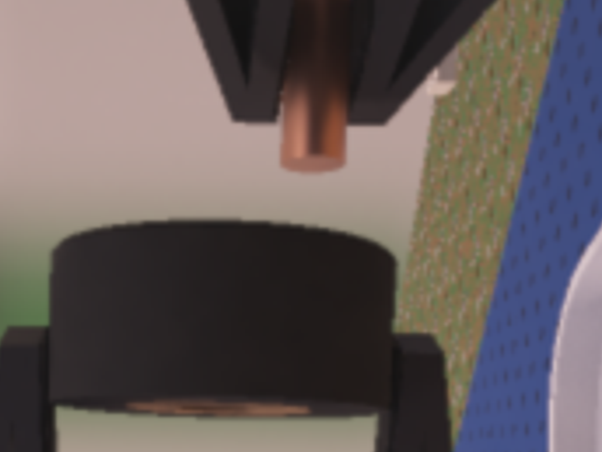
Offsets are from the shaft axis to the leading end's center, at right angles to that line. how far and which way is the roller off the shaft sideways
9 mm left
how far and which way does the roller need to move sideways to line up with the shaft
9 mm right
